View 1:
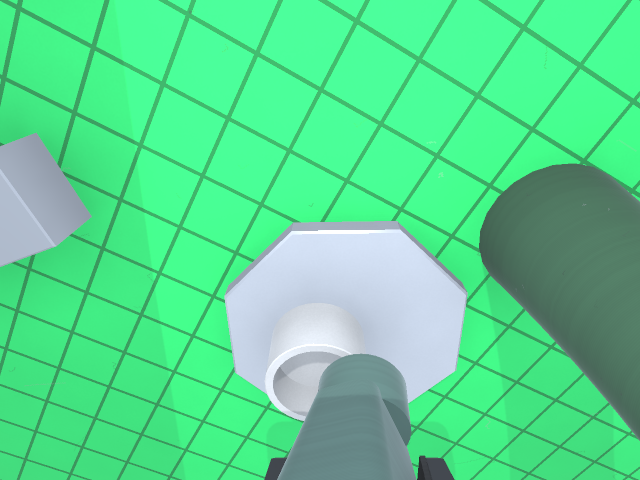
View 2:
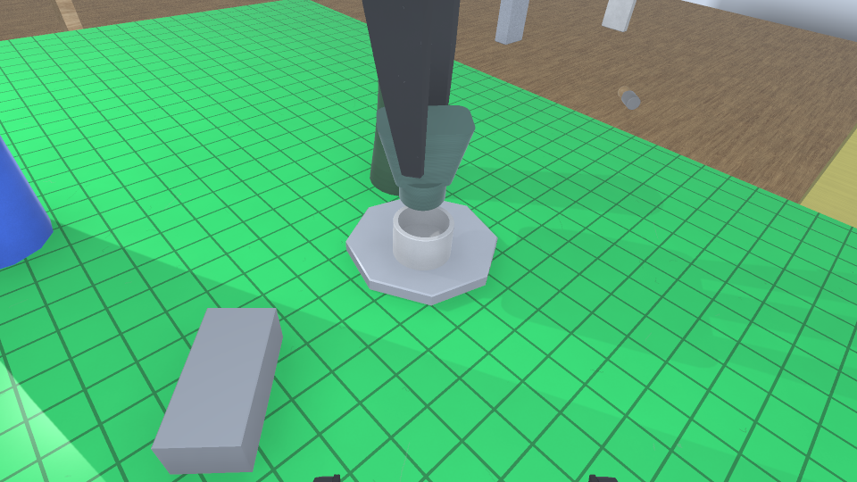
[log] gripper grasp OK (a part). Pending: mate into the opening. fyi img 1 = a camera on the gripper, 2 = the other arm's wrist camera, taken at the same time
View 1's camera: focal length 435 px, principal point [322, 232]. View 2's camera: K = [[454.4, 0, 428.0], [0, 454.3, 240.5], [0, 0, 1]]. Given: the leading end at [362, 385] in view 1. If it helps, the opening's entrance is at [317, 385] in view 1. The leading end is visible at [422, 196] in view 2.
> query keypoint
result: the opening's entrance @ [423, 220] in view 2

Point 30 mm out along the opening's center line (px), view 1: [315, 457]
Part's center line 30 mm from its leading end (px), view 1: [361, 462]
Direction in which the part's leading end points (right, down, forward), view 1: [0.09, -0.43, 0.90]
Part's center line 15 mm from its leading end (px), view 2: [422, 178]
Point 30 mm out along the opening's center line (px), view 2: [426, 181]
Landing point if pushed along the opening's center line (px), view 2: [421, 204]
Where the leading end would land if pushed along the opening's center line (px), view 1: [360, 372]
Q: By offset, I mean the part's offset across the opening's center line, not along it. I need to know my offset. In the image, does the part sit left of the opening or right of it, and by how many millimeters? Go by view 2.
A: Left of it, 2 mm
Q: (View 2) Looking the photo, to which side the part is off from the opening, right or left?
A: Left
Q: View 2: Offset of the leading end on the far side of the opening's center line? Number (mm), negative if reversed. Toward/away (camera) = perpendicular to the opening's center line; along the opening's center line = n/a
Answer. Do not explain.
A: 17
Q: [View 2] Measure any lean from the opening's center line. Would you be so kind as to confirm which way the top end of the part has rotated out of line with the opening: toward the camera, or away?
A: Toward
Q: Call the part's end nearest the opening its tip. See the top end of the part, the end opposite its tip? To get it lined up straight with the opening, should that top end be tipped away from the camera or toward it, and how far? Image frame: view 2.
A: Away from the camera, 4 degrees.
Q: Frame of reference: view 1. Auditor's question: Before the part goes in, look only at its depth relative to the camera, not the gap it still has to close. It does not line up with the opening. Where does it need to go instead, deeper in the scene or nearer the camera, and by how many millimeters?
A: Deeper in the scene, 6 mm
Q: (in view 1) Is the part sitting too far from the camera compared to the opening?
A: No
